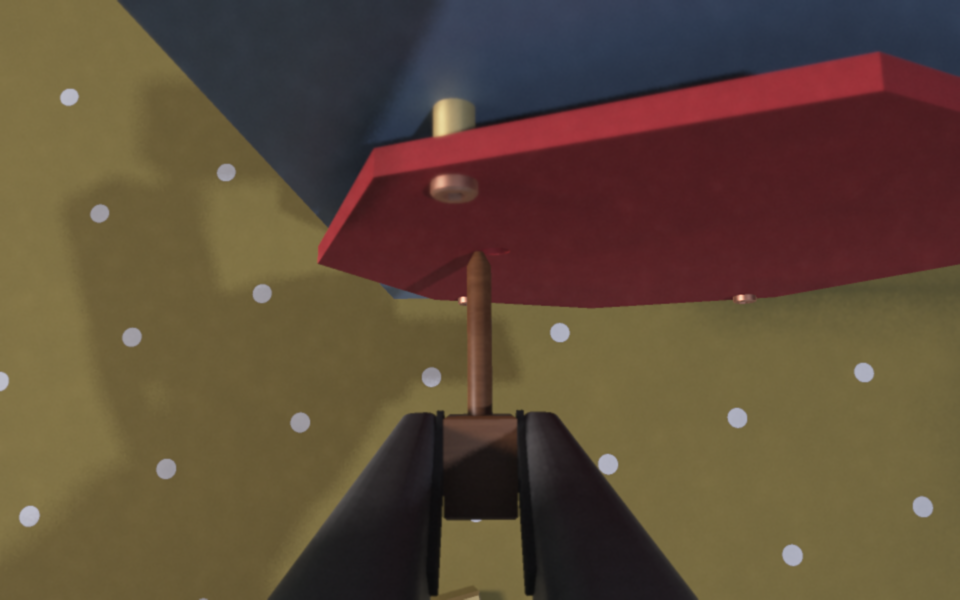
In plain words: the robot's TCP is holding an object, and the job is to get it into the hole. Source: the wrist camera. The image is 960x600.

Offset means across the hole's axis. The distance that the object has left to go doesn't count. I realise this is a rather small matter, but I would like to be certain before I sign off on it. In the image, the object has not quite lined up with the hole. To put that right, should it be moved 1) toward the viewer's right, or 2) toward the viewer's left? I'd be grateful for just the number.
1

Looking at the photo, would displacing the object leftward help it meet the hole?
No

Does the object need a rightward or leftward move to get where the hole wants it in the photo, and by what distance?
Rightward, 2.8 mm
